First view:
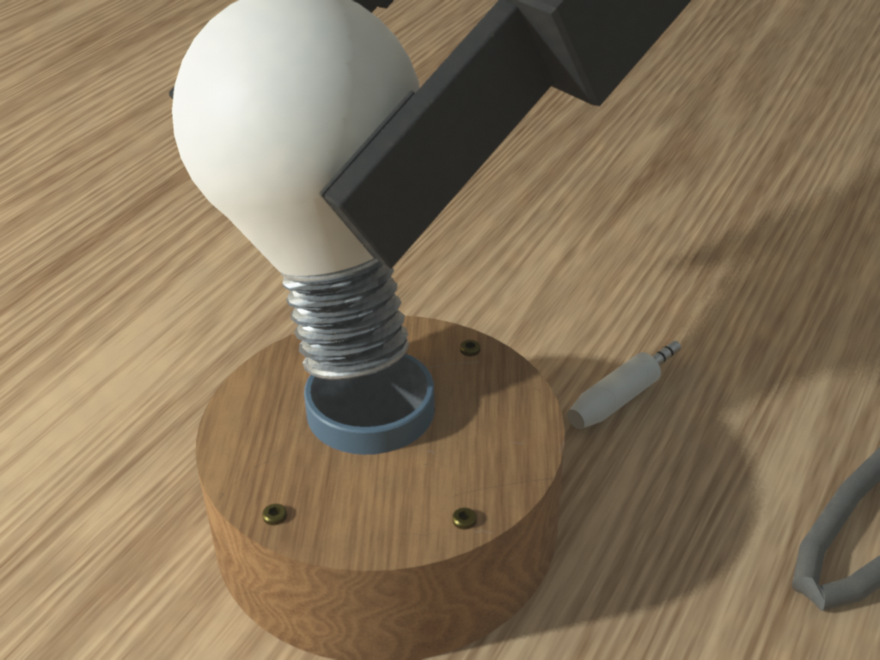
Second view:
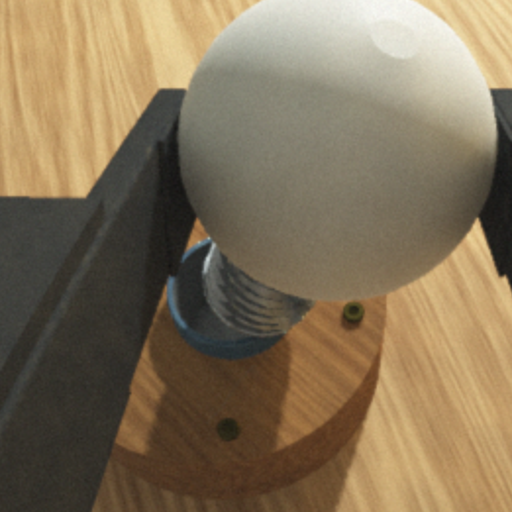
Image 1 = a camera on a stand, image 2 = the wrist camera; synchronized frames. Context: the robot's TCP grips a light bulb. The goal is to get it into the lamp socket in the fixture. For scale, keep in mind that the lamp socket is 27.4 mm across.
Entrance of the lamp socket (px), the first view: [369, 386]
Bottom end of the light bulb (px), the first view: [357, 357]
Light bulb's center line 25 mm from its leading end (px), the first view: [333, 258]
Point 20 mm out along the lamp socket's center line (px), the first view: [364, 318]
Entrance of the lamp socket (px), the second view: [230, 287]
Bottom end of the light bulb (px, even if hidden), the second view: [256, 286]
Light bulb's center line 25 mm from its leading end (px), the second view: [285, 234]
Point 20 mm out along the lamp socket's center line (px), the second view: [220, 241]
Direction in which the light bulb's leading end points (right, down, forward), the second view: [-0.31, 0.56, 0.77]
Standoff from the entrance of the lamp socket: 3.9 mm
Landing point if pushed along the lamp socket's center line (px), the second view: [258, 295]
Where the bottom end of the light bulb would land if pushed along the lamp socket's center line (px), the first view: [358, 369]
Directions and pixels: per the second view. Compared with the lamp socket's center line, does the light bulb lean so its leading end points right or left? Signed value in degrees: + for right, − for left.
-17.2
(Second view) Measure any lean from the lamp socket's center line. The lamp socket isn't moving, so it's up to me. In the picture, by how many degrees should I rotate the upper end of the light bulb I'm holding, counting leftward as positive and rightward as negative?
17.2°
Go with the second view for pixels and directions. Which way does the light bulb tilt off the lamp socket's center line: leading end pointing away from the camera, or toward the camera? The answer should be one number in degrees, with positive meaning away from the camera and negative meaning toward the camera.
6.8
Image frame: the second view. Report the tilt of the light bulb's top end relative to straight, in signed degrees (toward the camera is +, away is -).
+6.8°
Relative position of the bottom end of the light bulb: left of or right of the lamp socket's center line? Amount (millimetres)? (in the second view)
Right, 6.0 mm
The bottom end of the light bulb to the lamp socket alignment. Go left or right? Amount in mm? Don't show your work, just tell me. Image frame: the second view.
Left, 6.0 mm
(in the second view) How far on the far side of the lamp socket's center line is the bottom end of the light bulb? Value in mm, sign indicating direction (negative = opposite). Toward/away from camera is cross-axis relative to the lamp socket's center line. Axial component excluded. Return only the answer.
-3.4
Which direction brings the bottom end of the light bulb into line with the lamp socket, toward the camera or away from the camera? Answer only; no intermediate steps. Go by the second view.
Away
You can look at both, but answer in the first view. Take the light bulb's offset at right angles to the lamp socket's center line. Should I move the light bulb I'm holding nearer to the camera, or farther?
I should move it nearer.
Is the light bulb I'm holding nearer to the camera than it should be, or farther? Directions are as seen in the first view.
It's farther than it should be.
